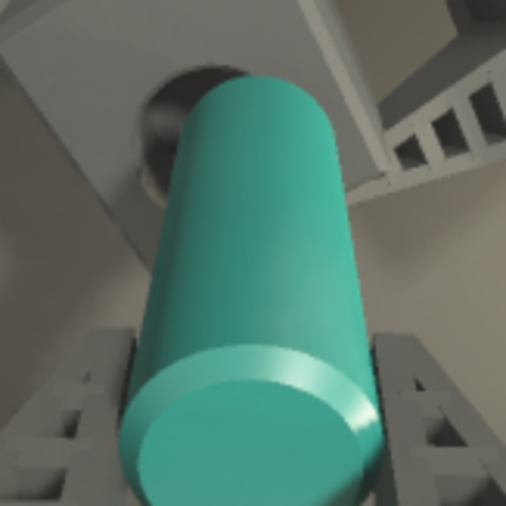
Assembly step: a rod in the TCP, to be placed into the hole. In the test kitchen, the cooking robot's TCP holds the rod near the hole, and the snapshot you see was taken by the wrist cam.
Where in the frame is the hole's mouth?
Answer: (213, 151)

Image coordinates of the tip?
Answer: (257, 153)

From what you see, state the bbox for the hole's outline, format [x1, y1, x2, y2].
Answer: [136, 70, 291, 222]

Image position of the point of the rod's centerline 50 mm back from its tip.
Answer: (253, 327)

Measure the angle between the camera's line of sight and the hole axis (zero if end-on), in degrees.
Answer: 22.9 degrees

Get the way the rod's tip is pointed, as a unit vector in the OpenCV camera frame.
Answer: [0.02, -0.65, 0.76]

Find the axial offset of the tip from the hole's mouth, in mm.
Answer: 3.1 mm

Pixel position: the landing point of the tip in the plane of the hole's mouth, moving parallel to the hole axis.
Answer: (257, 145)

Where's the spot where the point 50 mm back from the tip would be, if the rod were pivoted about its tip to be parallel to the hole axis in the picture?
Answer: (253, 342)

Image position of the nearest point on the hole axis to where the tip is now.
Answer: (212, 159)

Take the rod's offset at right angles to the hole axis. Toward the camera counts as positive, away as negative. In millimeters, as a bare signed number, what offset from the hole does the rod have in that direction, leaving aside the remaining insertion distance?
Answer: 1.4

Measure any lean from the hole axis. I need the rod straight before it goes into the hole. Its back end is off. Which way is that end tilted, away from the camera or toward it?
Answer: Toward the camera.

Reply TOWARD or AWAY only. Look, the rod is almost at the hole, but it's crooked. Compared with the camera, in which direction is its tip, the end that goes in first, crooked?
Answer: AWAY
